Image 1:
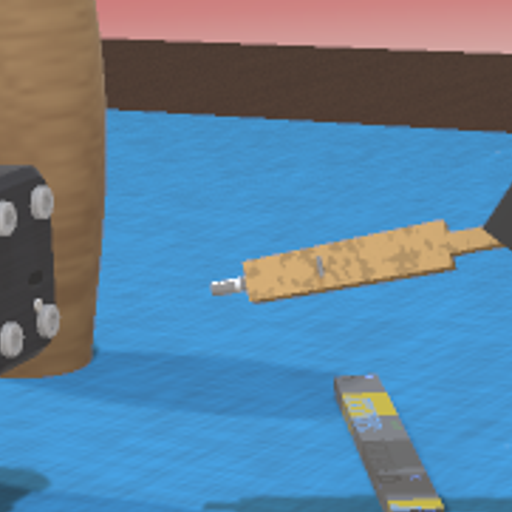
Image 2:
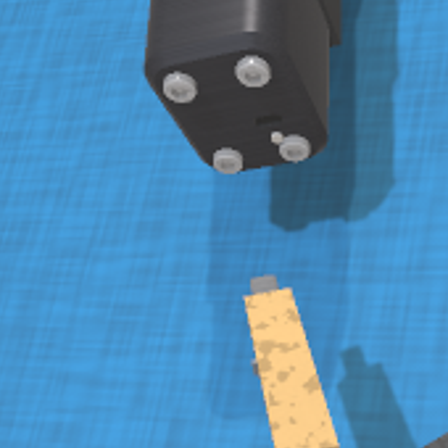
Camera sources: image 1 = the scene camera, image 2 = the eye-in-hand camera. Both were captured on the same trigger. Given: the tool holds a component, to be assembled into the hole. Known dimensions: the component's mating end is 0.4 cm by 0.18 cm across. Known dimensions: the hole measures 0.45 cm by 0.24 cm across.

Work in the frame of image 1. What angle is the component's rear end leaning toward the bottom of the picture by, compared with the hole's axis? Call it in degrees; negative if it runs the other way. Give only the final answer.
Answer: -13.9
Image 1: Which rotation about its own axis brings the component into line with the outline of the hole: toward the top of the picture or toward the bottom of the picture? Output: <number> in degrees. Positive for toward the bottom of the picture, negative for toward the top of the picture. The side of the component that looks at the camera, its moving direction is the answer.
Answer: +16.0
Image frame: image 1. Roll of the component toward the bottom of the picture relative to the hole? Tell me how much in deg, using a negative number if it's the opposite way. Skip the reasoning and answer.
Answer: -16.0
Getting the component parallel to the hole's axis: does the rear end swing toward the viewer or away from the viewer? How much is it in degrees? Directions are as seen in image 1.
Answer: 14.2° toward
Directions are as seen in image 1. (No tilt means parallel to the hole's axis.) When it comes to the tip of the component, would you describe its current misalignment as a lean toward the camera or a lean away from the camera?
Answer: Toward
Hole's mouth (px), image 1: (35, 279)
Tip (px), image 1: (213, 289)
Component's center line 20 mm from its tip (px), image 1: (348, 264)
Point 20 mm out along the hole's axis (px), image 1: (156, 286)
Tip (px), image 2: (262, 280)
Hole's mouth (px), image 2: (268, 121)
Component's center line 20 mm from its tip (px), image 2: (288, 381)
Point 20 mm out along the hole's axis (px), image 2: (264, 228)
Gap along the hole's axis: 29.0 mm
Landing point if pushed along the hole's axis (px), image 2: (268, 120)
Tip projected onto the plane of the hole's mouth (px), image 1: (36, 279)
